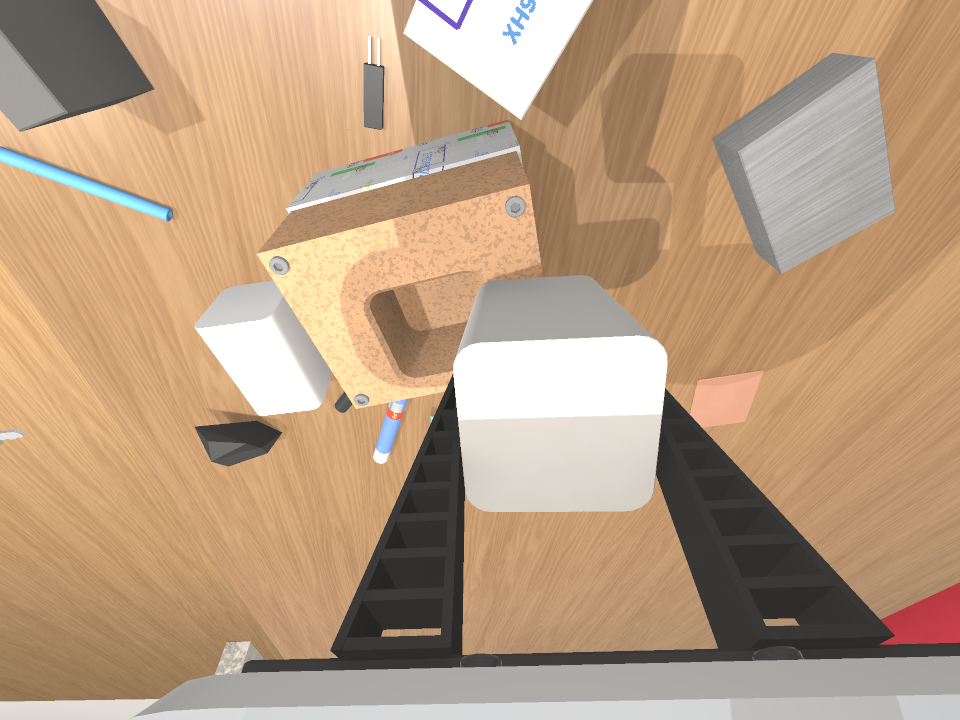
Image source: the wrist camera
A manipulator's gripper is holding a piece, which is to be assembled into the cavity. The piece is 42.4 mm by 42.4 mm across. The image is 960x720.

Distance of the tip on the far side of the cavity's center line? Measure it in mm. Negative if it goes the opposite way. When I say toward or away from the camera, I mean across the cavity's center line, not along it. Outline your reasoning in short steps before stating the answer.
Tip at (537, 336), cavity at (438, 333)
Gap along the axis ≈ 12.4 mm
Pushed straight in, it lands at (533, 316)
Its miss has a component of 8.8 px to the near side
Scale that way ≈ 2.09 px/mm
Offset = 8.8 / 2.09 = 4.2 mm
So: -4.2

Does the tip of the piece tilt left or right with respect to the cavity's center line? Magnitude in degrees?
Right, 4°

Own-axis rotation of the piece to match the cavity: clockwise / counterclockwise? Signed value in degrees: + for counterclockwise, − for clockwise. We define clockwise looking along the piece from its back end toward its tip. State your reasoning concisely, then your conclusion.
Across its tip, its midline runs from (479, 338) to (597, 333)
Matched to the cavity, that would run from (481, 347) to (597, 324)
So it's rolled about 9° clockwise
So: +9

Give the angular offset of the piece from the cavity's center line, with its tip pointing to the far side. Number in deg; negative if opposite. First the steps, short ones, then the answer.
If it were straight, the piece would be seen about 38° from end-on
It's seen about 18° from end-on
Its back end leans 38 - 18 = 20° to the near side, so its tip points to the far side
So: +20

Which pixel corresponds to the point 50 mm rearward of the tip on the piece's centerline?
(550, 397)

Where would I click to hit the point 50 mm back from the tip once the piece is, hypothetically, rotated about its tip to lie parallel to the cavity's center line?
(564, 447)

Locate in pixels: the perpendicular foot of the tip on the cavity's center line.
(437, 353)
